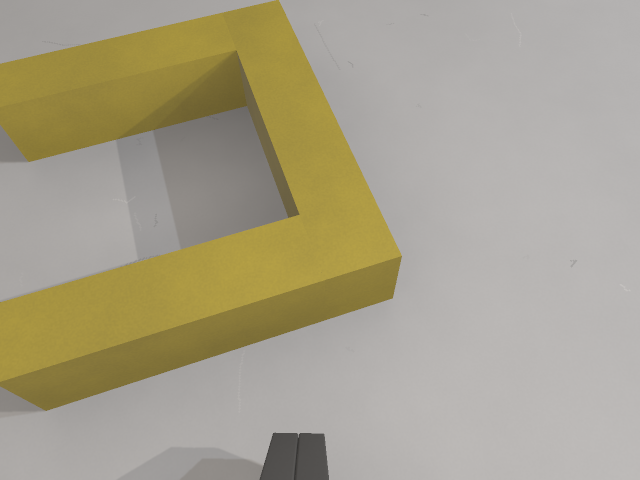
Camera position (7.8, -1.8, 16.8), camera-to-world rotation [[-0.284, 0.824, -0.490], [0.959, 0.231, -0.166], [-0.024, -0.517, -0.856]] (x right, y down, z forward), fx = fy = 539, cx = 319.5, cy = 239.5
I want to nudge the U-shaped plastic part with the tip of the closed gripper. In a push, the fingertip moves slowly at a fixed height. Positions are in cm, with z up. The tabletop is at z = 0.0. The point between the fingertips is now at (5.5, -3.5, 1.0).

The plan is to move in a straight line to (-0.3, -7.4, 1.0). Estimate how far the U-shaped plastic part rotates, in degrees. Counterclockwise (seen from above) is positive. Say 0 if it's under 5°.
0
